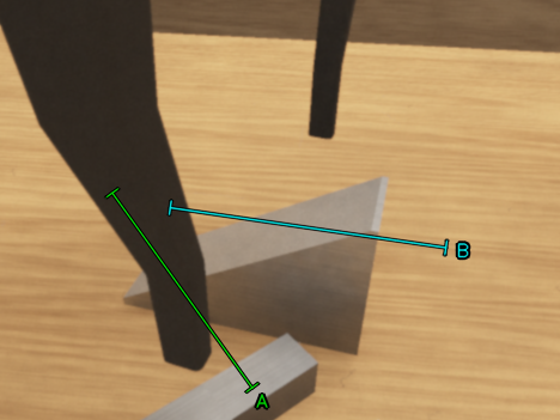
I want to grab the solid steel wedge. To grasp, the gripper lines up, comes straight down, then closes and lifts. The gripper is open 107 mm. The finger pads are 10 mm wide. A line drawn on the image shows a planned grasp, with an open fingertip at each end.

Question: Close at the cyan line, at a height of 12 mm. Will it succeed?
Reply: No
